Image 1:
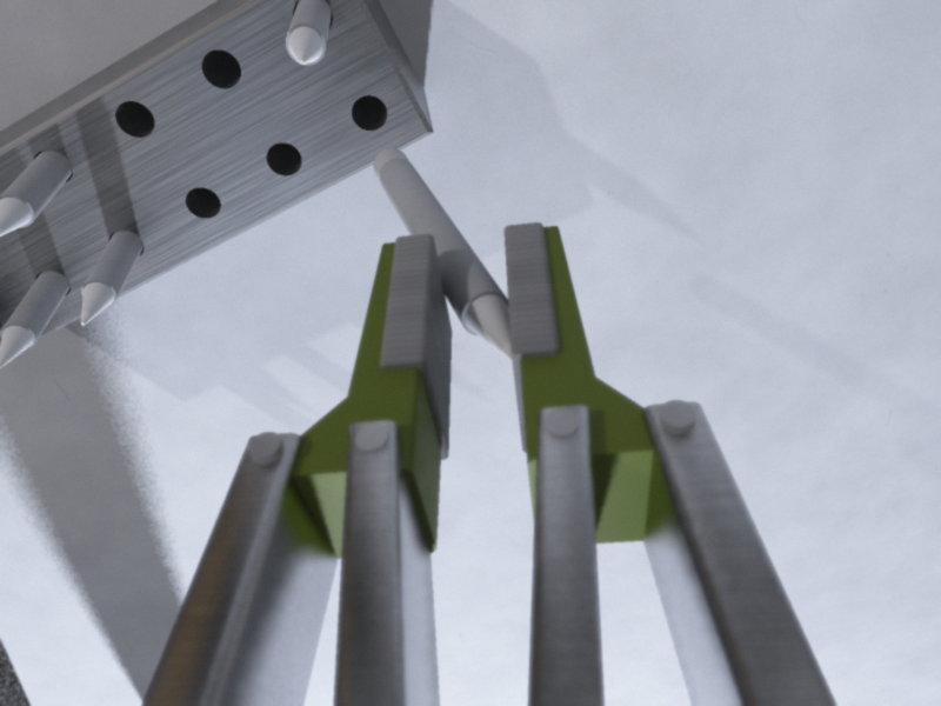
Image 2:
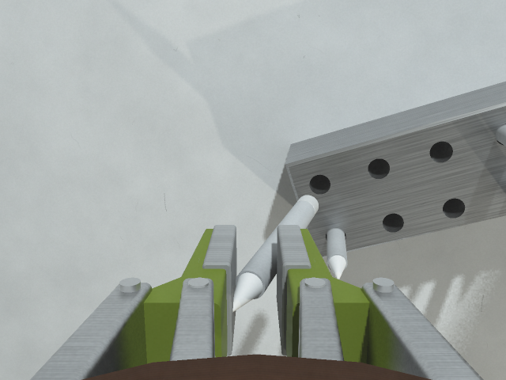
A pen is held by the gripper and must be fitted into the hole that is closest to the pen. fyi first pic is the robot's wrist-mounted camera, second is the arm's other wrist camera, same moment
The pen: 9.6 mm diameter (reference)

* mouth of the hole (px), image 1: [369, 113]
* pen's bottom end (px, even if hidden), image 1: [390, 164]
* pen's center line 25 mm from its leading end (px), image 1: [415, 203]
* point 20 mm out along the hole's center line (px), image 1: [369, 137]
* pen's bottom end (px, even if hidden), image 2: [308, 204]
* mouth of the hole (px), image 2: [319, 184]
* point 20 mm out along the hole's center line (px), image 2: [319, 198]
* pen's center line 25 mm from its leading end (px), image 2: [293, 225]
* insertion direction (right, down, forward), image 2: [0.13, -0.32, 0.94]
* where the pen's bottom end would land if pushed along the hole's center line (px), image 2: [310, 180]
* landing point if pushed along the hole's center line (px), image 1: [386, 118]
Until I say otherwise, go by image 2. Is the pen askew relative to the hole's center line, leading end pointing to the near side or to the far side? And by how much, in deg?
1° to the far side
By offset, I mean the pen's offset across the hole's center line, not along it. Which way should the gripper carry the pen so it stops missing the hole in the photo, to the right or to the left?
It should carry it to the right.
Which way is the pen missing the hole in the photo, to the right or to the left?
It's missing it to the left.
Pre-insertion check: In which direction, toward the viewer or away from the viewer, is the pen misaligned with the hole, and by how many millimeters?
Toward the viewer, 2 mm
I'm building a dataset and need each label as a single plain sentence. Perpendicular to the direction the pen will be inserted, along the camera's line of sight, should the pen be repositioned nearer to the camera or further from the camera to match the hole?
It should be repositioned further from the camera.
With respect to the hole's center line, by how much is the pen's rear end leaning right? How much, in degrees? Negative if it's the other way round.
-12
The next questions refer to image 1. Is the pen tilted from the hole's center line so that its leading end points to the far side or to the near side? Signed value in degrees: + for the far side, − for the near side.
1
